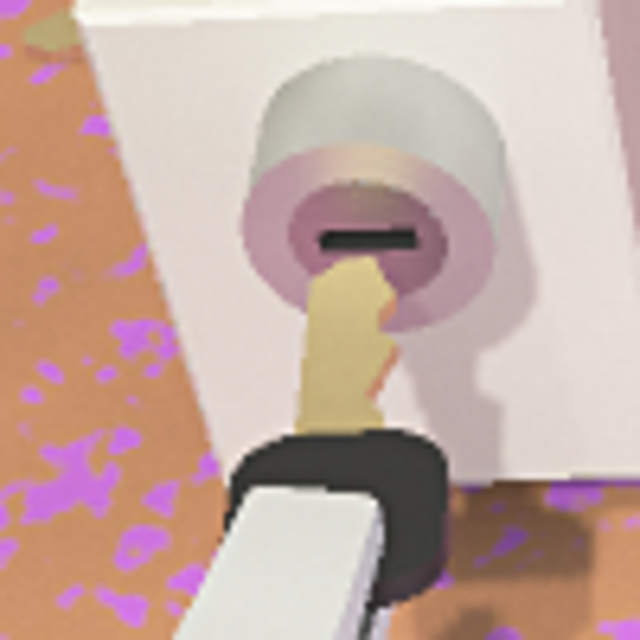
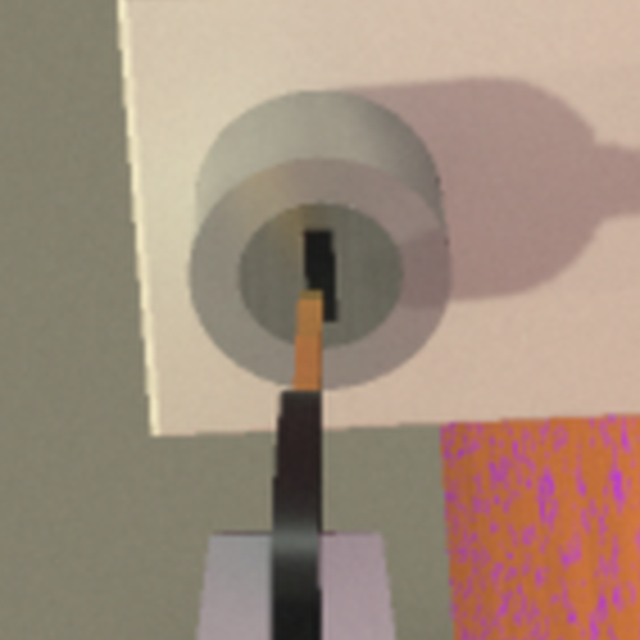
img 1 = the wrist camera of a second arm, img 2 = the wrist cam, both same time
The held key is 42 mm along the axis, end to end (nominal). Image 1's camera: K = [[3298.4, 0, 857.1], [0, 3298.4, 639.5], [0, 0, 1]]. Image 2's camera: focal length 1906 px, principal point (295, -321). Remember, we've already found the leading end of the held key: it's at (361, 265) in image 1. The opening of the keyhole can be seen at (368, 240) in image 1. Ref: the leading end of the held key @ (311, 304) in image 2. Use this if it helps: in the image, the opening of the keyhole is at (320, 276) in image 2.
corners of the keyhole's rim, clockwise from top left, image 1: (315, 232), (415, 227), (420, 249), (321, 253)
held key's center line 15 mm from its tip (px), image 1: (351, 376)
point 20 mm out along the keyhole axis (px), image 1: (342, 394)
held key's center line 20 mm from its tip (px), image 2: (304, 443)
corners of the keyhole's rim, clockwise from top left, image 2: (302, 230), (333, 228), (338, 321), (307, 323)
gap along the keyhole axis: 4.3 mm
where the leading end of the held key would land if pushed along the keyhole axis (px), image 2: (311, 276)
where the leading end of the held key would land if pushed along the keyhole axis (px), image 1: (366, 234)

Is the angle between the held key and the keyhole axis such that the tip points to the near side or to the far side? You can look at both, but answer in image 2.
far side

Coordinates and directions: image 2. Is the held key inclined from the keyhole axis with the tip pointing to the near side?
no

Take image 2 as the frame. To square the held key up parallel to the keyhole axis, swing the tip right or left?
left

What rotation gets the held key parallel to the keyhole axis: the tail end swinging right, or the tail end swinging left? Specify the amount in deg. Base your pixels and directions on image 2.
2° right

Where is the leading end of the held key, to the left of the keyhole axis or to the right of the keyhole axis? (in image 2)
left

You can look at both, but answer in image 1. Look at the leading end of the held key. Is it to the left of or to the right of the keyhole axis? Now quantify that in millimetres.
0.2 mm left

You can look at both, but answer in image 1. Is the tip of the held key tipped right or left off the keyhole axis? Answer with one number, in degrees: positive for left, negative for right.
3

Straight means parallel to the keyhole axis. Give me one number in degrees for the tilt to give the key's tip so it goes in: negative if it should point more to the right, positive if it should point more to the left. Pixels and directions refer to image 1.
-3°
